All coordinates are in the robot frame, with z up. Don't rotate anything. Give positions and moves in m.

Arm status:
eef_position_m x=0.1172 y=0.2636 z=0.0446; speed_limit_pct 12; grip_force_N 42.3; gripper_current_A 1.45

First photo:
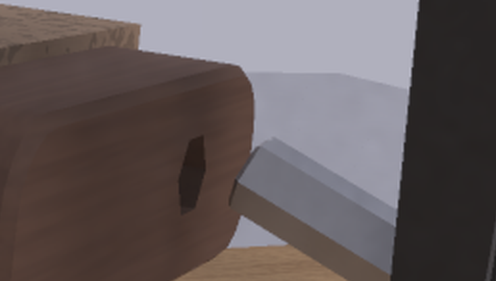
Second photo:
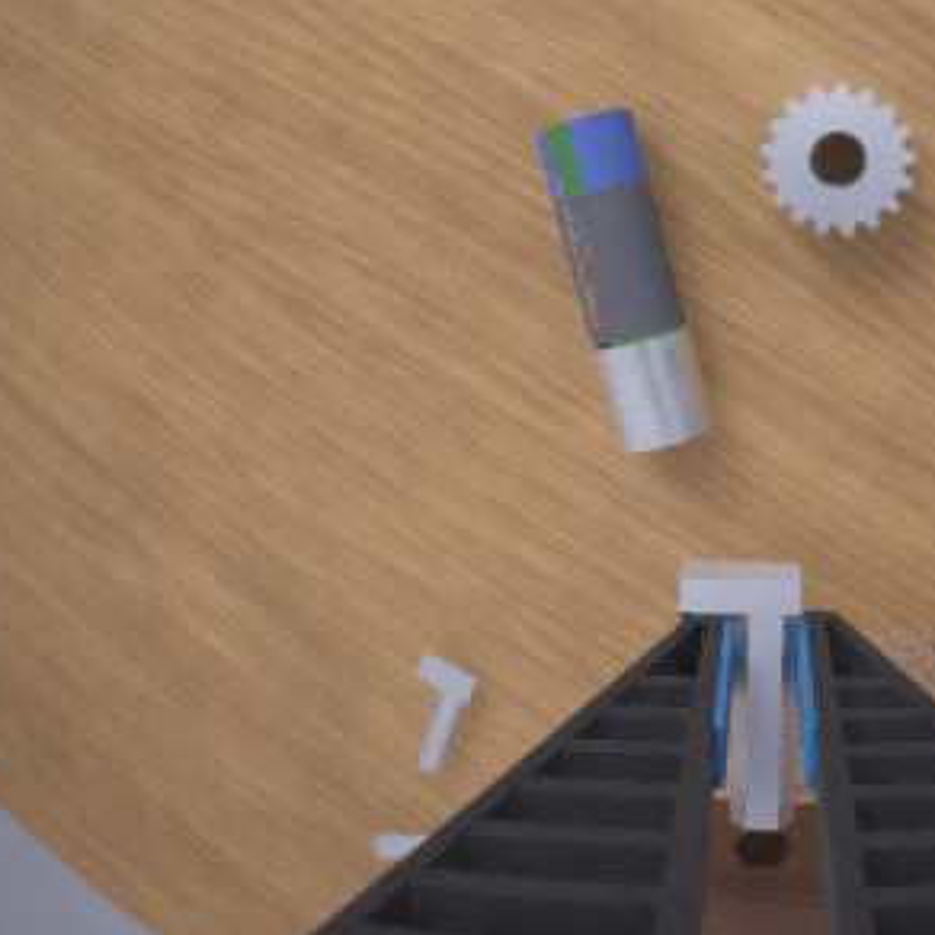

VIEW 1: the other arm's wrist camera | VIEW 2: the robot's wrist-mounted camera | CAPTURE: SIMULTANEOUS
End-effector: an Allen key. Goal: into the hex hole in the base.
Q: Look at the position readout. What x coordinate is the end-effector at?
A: 0.1172
